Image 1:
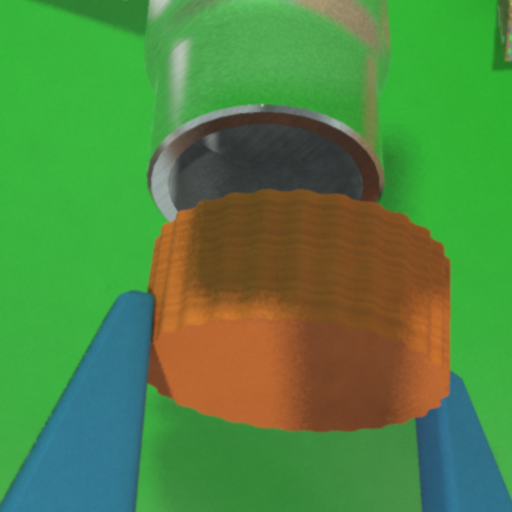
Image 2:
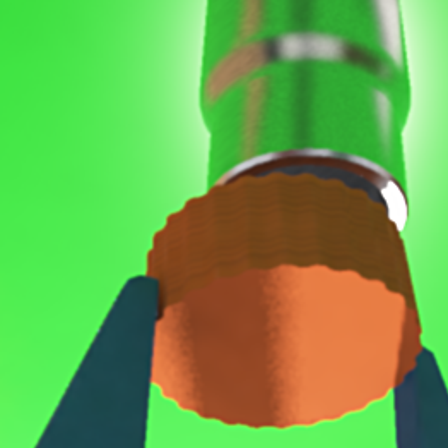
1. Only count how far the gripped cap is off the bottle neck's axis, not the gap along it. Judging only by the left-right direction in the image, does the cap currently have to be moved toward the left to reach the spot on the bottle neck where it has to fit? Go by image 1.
Yes

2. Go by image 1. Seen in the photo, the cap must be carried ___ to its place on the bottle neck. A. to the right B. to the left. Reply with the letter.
B

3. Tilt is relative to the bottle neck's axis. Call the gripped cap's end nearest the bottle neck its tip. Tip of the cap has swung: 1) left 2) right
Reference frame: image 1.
2

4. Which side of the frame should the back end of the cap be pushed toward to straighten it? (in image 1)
Right

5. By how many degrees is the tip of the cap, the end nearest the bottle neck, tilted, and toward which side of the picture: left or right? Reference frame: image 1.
4° to the right

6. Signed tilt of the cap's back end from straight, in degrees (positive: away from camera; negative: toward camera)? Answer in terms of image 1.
+8°

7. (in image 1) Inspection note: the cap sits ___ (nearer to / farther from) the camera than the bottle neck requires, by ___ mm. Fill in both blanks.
Farther from, 3 mm

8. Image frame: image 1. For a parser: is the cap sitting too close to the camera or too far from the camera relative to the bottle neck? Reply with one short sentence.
It is too far from the camera.
